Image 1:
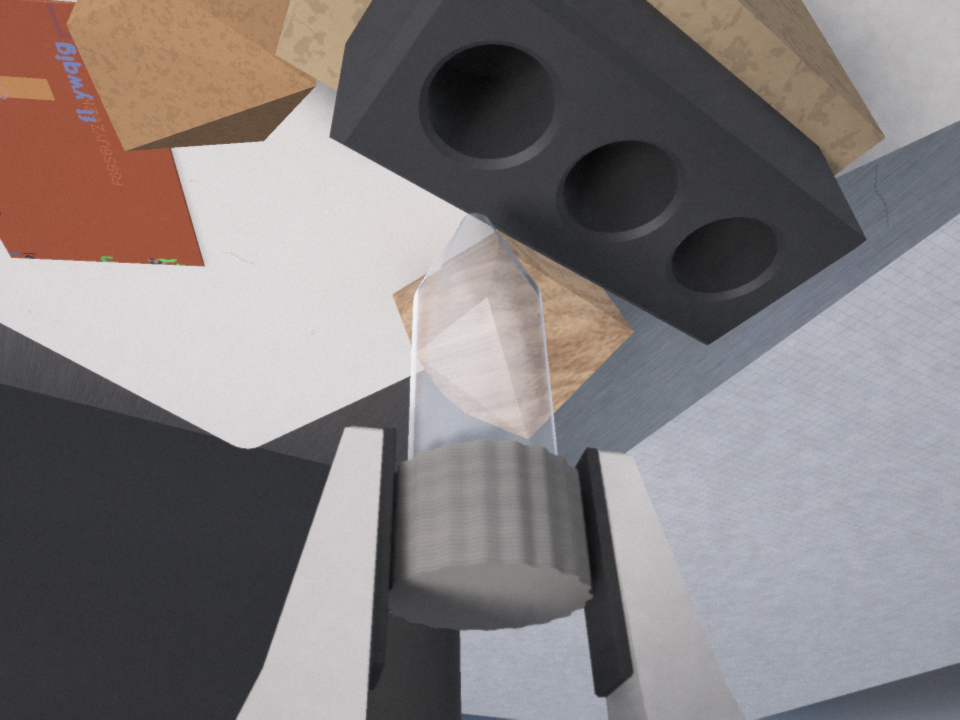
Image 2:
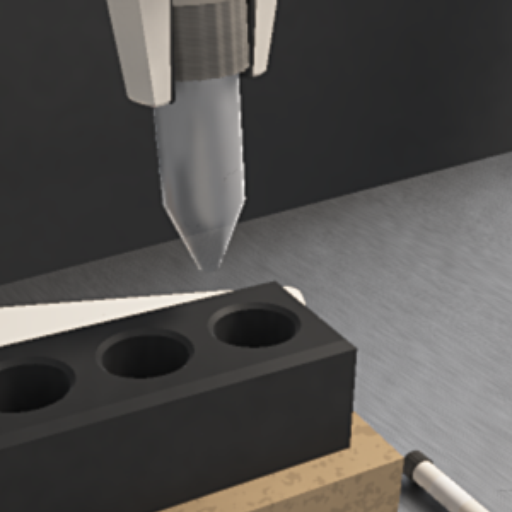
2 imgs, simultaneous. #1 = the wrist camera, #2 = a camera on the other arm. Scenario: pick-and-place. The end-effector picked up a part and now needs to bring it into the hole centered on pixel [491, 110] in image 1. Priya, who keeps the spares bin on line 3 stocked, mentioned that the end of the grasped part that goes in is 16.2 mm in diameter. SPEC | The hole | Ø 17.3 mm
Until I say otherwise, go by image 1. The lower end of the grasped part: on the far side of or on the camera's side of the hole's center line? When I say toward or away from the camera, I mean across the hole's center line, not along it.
far side
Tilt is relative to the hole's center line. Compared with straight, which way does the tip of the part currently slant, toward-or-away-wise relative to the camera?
Toward the camera
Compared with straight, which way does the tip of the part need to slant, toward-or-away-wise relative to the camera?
Away from the camera
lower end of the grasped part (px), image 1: (475, 224)
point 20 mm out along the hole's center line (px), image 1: (497, 209)
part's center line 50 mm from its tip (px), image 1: (486, 583)
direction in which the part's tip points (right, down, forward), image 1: [-0.03, -0.81, 0.59]
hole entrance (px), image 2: (254, 324)
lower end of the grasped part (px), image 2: (209, 267)
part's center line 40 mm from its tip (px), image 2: (193, 65)
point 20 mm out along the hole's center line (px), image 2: (253, 233)
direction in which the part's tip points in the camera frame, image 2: [0.04, 0.83, 0.56]
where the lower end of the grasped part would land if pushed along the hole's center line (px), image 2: (210, 307)
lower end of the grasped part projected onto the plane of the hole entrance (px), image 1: (473, 181)
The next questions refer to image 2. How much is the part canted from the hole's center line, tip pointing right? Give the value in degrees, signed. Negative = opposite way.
2
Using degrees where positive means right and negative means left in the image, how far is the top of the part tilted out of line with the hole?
-2°
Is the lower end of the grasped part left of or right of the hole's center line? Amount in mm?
left, 9.1 mm
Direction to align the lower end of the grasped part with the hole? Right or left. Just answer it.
right
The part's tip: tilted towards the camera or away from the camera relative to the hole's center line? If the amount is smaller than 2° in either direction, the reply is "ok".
ok
